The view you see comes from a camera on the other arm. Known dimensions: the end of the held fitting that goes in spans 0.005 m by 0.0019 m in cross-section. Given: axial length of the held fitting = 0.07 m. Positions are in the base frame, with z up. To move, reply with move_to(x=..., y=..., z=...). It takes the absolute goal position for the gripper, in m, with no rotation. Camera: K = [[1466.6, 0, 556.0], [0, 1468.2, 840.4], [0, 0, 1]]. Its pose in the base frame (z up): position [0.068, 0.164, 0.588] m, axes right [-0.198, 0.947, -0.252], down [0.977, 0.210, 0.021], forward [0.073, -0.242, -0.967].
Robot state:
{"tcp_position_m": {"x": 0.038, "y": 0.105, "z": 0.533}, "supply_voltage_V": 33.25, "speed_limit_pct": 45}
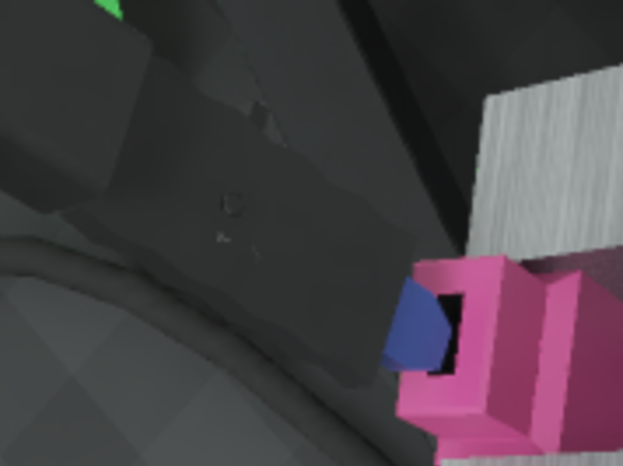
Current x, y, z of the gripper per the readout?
{"x": 0.038, "y": 0.105, "z": 0.533}
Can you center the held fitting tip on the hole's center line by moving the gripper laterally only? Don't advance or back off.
move_to(x=0.037, y=0.105, z=0.533)
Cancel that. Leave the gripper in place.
move_to(x=0.038, y=0.105, z=0.533)
